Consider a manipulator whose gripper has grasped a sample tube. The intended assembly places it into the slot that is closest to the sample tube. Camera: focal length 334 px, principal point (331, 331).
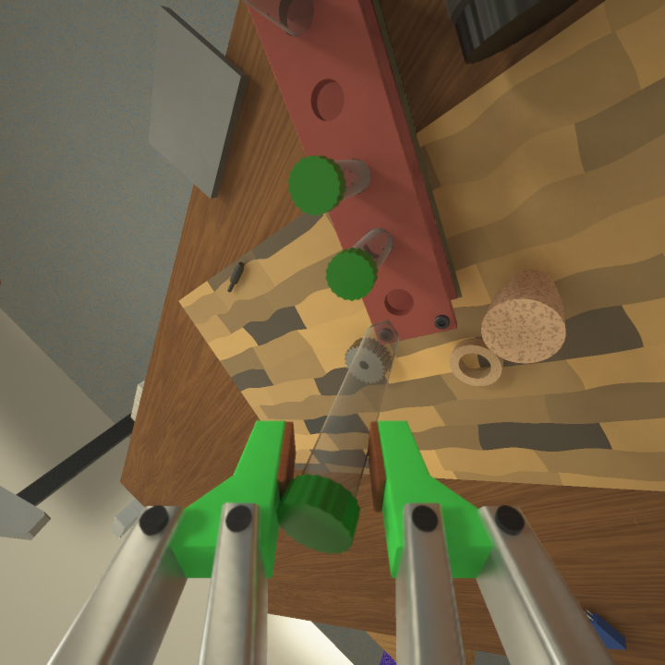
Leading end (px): (387, 323)
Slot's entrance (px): (398, 302)
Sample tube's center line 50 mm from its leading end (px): (357, 406)
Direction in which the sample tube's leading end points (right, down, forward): [0.31, -0.50, 0.81]
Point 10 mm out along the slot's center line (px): (395, 311)
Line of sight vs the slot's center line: 23 degrees
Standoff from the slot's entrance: 25.6 mm
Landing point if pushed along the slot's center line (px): (396, 300)

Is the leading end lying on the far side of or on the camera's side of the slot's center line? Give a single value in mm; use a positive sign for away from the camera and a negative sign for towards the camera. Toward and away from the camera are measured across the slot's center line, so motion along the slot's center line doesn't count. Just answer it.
-0.7

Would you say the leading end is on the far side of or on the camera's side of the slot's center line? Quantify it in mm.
Camera's side, 0.7 mm

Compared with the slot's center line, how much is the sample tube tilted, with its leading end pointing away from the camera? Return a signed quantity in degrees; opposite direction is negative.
-3
